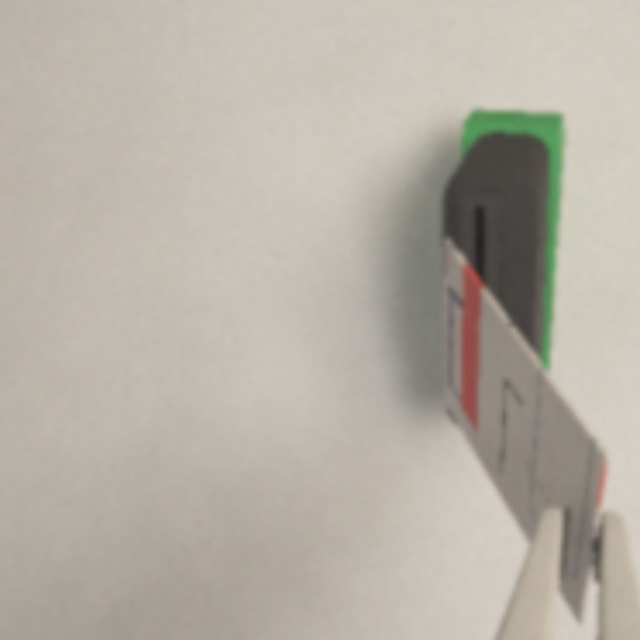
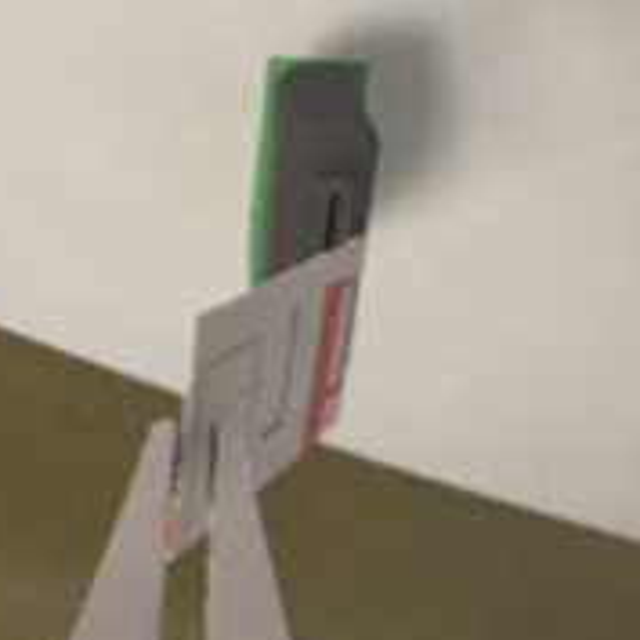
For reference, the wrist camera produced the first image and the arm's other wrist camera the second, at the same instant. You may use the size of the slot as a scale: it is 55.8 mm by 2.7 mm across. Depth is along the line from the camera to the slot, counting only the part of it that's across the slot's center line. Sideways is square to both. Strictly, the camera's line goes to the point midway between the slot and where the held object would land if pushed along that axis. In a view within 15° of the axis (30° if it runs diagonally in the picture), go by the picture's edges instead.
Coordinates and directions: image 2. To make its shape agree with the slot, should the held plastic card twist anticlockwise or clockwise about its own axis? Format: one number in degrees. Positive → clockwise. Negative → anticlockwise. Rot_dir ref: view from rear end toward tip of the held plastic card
0

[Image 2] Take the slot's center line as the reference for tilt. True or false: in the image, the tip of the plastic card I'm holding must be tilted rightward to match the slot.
False

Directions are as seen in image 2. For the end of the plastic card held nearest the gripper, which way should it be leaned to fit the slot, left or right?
right

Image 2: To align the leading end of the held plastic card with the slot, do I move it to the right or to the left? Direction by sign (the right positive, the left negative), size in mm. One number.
-5.1

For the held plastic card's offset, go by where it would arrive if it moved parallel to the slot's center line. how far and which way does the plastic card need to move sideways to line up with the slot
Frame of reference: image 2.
5.1 mm left

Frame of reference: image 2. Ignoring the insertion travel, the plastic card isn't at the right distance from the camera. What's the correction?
Bring it closer to the camera.

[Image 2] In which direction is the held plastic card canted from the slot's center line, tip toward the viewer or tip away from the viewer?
away

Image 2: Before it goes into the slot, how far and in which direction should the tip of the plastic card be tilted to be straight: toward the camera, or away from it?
20° toward the camera
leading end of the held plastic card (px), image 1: (445, 325)
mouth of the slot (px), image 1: (479, 296)
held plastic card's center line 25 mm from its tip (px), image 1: (480, 379)
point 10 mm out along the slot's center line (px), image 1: (474, 310)
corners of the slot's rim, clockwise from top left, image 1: (475, 206), (484, 206), (483, 380), (474, 379)
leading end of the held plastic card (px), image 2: (352, 330)
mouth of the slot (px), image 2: (324, 282)
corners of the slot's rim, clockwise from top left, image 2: (330, 192), (339, 193), (318, 363), (309, 362)
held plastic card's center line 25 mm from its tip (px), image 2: (313, 357)
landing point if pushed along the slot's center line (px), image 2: (343, 287)
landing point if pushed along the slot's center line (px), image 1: (460, 290)
